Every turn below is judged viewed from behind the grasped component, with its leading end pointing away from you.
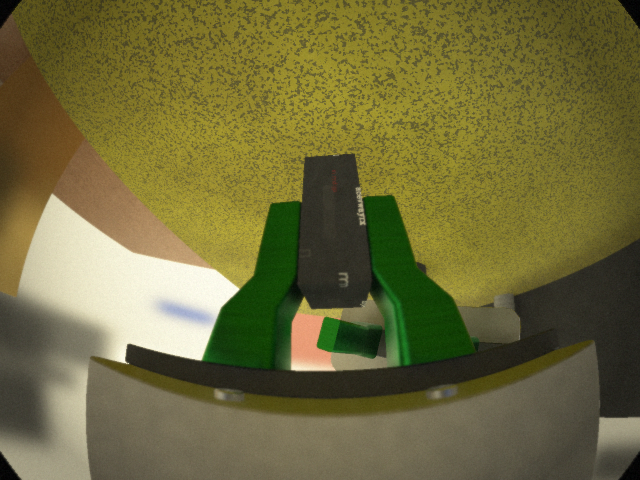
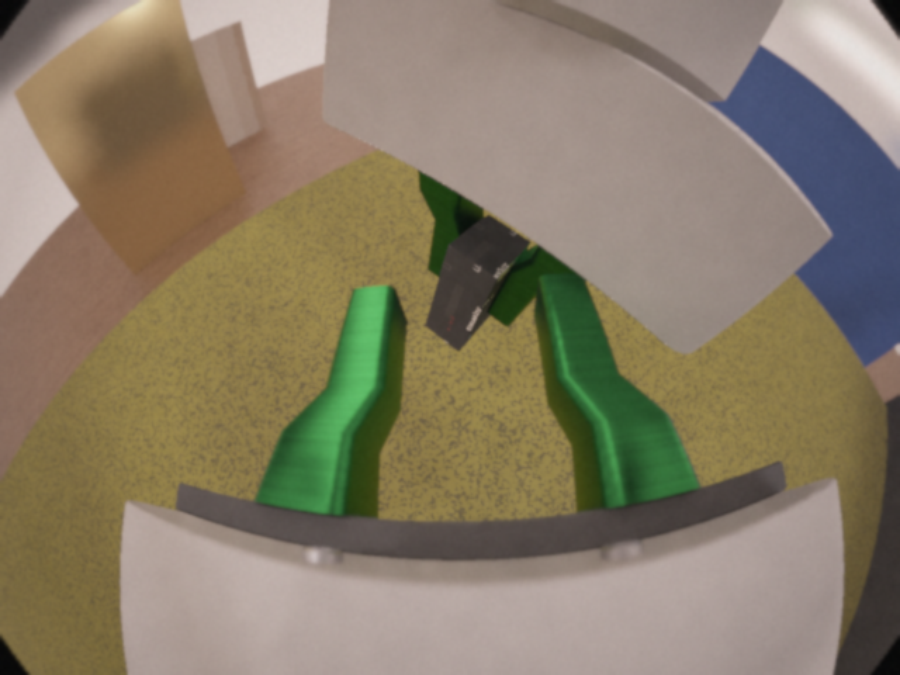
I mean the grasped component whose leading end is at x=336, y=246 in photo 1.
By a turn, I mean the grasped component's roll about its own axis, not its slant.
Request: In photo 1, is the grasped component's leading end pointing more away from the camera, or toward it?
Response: Away
